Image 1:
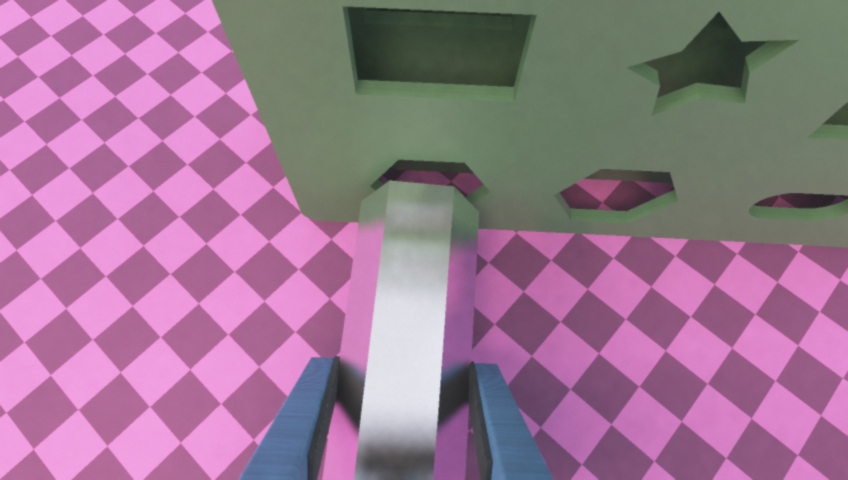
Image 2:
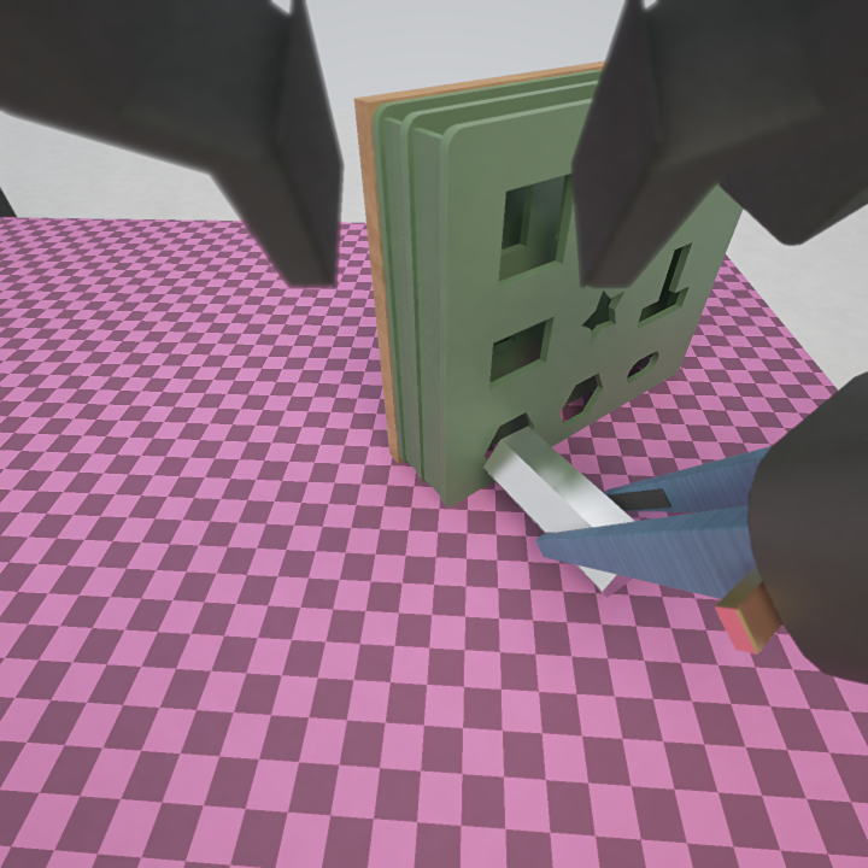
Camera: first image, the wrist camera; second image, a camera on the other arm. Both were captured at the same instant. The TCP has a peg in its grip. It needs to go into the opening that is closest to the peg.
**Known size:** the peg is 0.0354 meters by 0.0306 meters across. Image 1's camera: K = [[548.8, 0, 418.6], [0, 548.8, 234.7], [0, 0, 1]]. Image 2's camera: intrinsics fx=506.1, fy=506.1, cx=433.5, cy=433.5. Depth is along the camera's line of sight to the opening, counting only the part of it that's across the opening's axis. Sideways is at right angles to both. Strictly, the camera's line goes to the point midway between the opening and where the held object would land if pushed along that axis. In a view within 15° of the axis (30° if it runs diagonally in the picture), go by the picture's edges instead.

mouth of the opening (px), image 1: (430, 189)
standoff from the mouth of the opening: 3.6 mm

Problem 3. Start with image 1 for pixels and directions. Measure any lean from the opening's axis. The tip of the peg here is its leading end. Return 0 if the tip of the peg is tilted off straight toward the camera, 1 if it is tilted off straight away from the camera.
0

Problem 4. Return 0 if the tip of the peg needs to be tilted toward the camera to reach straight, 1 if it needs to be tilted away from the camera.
1
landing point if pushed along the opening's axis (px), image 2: (505, 449)
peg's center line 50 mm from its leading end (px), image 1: (403, 377)
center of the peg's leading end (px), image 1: (420, 206)
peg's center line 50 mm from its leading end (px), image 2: (579, 521)

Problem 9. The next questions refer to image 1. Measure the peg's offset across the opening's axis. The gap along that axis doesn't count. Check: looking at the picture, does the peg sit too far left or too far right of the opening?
Too far left

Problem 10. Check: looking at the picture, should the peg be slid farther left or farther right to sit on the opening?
Farther right
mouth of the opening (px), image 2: (510, 441)

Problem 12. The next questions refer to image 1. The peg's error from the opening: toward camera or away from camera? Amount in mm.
Away from camera, 4.5 mm.

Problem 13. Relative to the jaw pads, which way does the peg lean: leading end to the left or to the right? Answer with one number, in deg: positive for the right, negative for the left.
3
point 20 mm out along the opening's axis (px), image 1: (427, 251)
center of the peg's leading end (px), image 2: (510, 453)
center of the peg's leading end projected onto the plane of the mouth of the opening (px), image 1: (420, 195)

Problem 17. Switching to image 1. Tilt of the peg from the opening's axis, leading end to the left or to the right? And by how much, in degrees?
right, 2 deg

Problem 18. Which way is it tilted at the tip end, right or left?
right

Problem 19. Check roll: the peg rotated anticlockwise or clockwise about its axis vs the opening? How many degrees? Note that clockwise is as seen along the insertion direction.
clockwise, 1 deg
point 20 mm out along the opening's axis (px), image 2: (537, 463)
